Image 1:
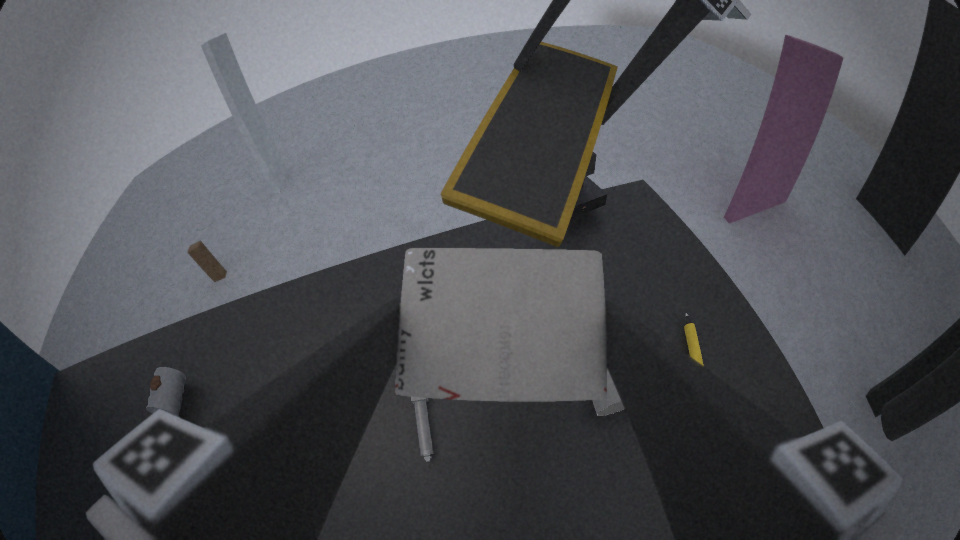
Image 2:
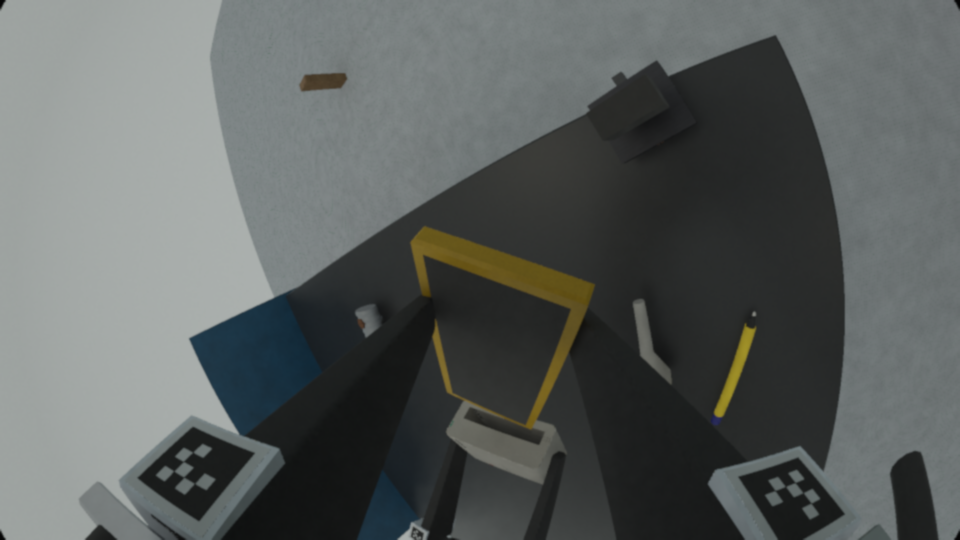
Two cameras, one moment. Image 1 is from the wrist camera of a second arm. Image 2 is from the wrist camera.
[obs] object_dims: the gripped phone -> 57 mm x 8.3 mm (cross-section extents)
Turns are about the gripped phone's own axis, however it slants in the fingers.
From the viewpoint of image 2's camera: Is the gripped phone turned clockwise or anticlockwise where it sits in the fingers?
clockwise
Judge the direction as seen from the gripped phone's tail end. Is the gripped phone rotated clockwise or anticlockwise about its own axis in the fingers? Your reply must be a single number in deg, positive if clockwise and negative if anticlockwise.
22
